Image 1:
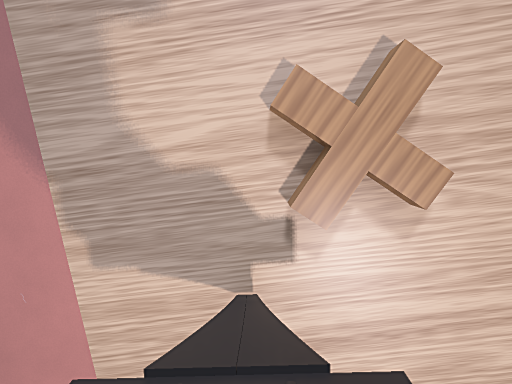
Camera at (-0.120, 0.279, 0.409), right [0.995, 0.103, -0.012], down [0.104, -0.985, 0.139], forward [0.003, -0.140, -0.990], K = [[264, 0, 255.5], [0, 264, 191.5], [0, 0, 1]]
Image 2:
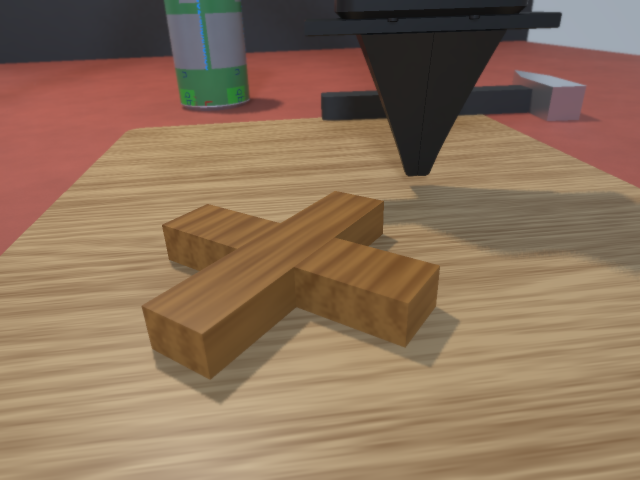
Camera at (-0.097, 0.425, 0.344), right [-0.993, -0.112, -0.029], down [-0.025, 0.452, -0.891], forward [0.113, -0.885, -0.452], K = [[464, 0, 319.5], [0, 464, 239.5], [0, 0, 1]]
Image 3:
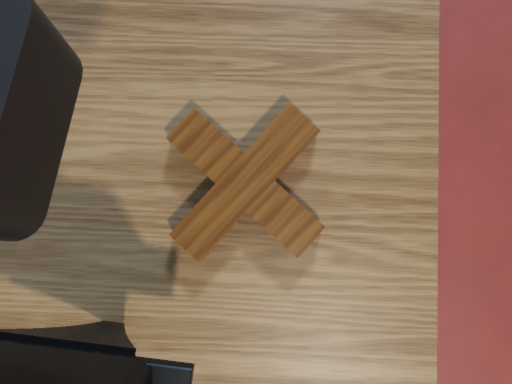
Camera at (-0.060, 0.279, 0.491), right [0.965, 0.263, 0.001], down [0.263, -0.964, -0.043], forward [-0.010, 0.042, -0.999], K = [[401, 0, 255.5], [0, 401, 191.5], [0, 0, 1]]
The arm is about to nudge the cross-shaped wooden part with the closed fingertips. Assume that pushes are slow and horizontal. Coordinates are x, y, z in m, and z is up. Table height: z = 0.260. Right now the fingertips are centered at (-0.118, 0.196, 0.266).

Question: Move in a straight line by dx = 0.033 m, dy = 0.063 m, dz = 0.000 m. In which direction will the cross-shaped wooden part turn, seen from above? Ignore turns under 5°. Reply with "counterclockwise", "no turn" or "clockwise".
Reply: no turn

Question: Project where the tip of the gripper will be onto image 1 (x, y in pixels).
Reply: (318, 196)

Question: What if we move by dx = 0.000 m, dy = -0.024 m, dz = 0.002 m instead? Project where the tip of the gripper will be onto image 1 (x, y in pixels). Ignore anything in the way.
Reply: (243, 337)
